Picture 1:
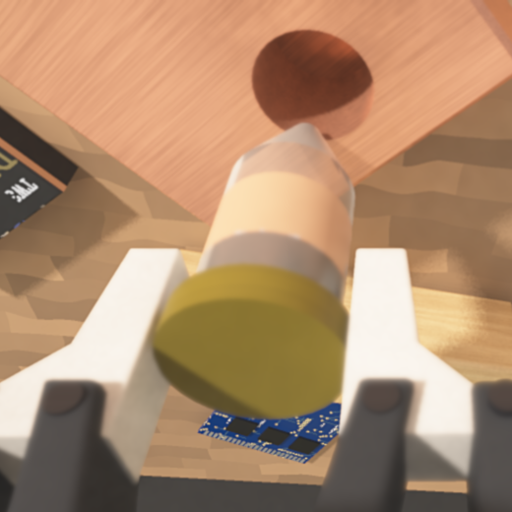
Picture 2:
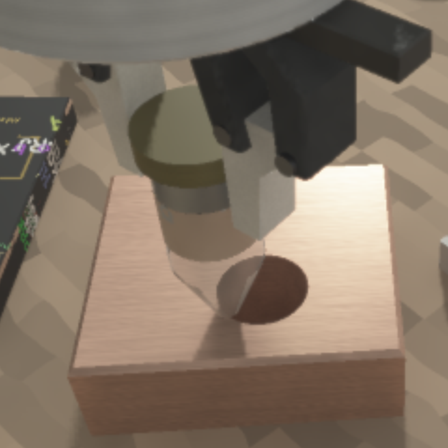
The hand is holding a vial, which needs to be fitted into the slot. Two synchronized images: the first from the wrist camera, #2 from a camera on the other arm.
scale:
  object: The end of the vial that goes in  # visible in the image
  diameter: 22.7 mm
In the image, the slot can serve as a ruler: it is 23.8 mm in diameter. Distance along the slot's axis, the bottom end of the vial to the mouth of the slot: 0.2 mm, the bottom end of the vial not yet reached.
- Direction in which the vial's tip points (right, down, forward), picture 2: [-0.03, 0.73, 0.68]
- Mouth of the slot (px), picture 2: (262, 288)
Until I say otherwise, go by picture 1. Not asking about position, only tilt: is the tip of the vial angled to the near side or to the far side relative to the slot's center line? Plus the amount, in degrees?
Far side, 1°
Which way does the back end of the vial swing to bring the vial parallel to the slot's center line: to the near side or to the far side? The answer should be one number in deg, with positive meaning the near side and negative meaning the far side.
-1
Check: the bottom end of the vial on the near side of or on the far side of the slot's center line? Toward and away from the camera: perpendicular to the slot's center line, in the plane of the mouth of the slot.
Far side
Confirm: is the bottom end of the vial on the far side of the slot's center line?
Yes
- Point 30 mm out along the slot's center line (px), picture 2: (250, 206)
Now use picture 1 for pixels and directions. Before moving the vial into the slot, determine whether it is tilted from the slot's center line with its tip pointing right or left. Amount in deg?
Right, 1°
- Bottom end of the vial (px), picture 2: (227, 309)
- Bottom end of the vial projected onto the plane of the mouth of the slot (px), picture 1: (306, 134)
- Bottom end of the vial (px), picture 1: (306, 135)
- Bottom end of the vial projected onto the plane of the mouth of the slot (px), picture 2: (227, 309)
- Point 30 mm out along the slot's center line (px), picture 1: (295, 182)
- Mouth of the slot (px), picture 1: (313, 88)
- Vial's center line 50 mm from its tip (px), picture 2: (200, 158)
